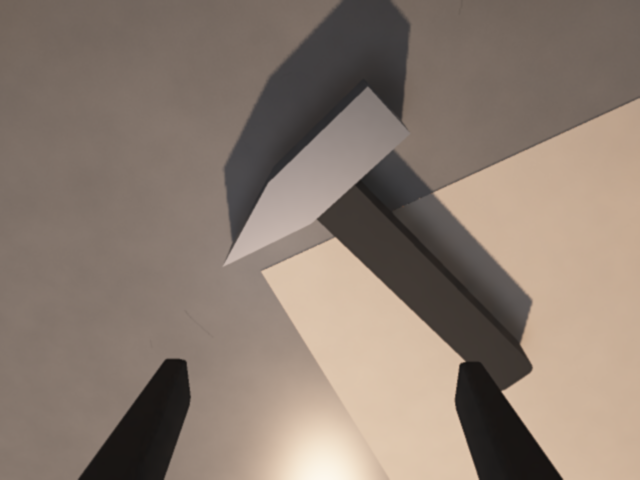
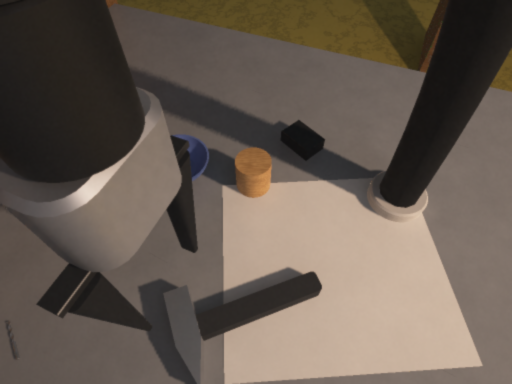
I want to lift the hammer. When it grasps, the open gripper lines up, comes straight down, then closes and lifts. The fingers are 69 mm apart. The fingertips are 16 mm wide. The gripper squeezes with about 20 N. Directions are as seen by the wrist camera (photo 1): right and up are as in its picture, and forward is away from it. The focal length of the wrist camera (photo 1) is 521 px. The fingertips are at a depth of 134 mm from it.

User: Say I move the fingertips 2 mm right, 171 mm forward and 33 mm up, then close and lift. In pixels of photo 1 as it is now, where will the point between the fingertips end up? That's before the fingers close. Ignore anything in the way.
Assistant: [324, 245]

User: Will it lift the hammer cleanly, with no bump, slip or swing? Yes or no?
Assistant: No
